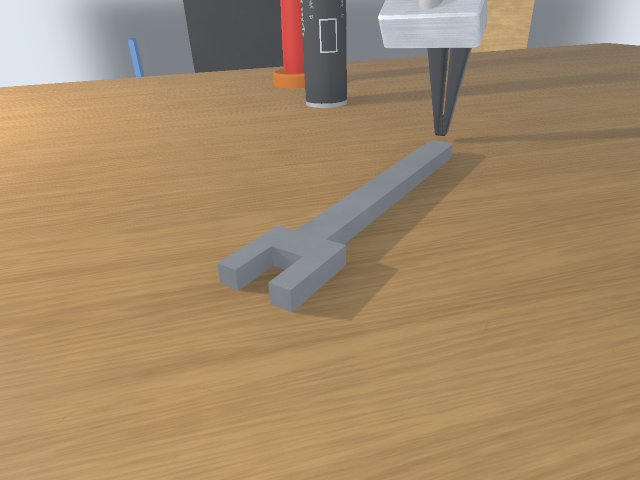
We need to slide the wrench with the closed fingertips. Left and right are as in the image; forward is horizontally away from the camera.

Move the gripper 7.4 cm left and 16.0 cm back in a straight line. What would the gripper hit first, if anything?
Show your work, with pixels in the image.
Path of the gripper's tip: (441, 134) to (381, 211)
Height above the table: 0.7 cm to 0.7 cm
After 3.3 cm, a finger hits the wrench at (436, 141).
Answer: The wrench
